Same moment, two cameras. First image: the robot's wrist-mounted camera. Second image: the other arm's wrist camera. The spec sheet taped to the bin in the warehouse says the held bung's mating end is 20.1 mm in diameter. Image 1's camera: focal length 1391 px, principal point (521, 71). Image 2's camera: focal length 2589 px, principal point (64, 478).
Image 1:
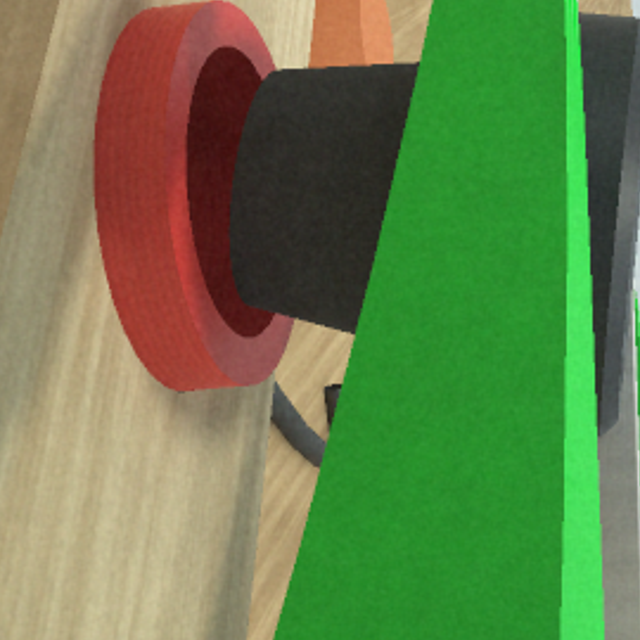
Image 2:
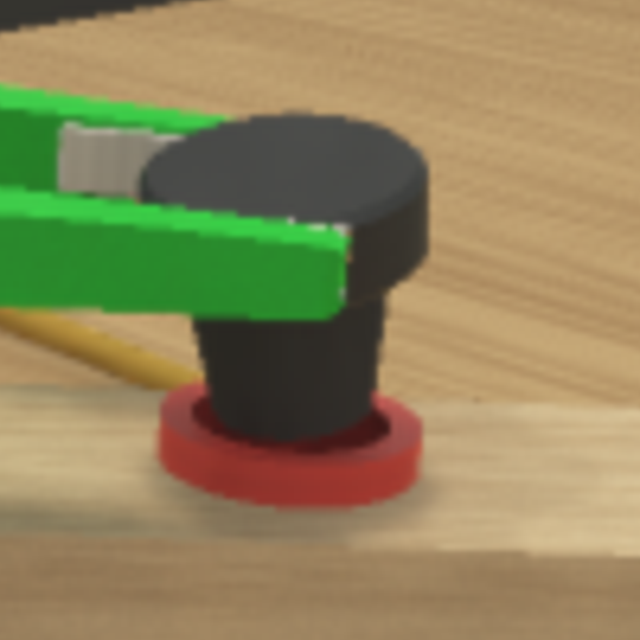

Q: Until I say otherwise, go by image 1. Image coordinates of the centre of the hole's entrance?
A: (243, 190)
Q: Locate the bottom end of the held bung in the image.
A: (267, 187)
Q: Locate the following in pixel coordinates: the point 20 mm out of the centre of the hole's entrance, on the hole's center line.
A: (524, 161)
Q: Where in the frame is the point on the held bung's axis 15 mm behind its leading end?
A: (480, 209)
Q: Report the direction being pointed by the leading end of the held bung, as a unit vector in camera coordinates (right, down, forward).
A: [-0.99, -0.09, 0.10]
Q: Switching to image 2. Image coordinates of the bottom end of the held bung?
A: (292, 400)
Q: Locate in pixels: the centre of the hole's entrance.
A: (291, 417)
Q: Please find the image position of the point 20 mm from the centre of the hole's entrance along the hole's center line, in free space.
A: (308, 227)
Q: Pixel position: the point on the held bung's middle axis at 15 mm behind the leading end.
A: (286, 266)
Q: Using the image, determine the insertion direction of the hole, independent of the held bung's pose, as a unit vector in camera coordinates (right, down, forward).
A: [-0.05, 0.93, 0.37]
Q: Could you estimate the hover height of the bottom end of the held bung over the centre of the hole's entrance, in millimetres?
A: 2
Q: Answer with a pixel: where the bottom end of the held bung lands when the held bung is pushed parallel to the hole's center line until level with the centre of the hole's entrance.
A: (291, 417)
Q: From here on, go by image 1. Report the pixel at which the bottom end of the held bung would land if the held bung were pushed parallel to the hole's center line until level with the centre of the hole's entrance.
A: (242, 189)
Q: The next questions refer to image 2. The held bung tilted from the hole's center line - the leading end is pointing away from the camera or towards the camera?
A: Away
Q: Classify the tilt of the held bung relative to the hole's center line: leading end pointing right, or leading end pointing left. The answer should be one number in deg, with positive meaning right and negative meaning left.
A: 7
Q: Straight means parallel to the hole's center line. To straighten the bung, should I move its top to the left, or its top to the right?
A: Top to the right
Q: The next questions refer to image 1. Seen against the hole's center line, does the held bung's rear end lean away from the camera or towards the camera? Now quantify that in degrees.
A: 3° away
